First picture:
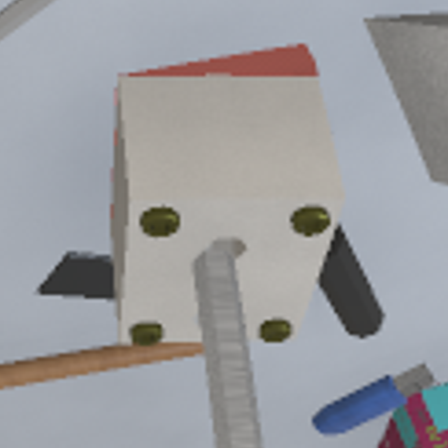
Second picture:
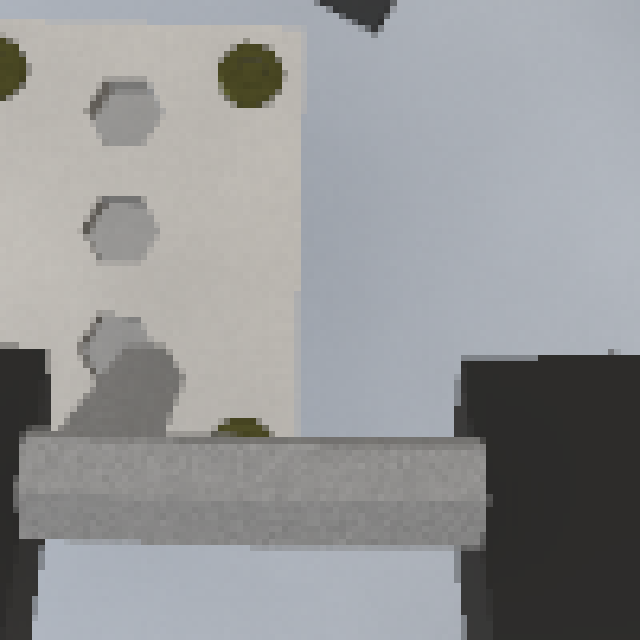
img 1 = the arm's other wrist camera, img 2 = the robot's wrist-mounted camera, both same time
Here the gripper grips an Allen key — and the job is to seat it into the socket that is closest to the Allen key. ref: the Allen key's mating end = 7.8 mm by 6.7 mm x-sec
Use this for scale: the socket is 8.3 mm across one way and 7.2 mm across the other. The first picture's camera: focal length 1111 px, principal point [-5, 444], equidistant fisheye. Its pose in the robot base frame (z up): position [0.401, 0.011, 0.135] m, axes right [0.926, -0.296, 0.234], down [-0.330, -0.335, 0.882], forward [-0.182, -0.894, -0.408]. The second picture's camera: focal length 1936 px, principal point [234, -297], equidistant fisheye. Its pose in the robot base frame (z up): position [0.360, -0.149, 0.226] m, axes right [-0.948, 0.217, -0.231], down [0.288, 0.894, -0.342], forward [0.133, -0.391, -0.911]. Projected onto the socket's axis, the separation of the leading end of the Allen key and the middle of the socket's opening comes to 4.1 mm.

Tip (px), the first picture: [212, 259]
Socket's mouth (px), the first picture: [226, 249]
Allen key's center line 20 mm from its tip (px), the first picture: [226, 351]
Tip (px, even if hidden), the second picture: [145, 376]
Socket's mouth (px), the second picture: [116, 349]
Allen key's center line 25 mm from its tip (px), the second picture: [130, 404]
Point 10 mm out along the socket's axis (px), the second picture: [110, 347]
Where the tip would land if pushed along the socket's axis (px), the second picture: [147, 376]
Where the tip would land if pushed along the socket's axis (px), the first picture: [210, 240]
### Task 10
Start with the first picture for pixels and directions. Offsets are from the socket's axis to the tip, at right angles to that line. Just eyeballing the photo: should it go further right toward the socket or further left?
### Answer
It should go further right.
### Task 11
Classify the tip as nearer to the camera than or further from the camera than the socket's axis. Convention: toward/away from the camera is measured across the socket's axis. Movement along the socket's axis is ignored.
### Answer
Nearer
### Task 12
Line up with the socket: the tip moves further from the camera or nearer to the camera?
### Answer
Further
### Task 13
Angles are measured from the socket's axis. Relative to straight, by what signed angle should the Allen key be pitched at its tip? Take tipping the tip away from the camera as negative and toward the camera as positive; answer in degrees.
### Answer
+6°
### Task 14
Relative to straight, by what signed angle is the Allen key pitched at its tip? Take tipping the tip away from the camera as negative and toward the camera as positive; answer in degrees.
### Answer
-6°
